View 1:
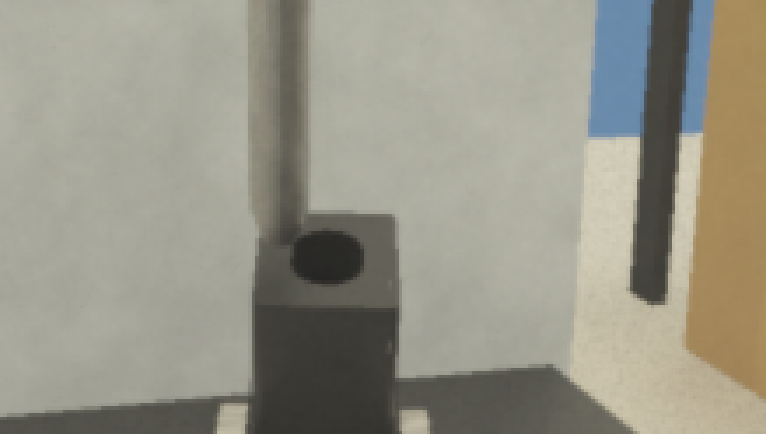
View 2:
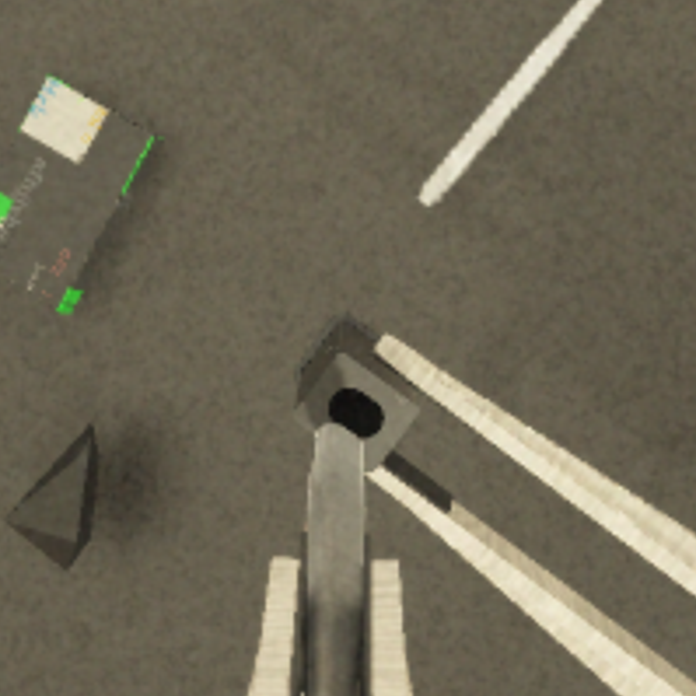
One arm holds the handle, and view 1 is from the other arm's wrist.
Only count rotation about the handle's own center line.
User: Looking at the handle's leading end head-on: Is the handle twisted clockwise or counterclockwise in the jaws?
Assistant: counterclockwise
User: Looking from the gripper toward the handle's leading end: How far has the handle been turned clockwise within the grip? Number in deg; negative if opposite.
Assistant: +31
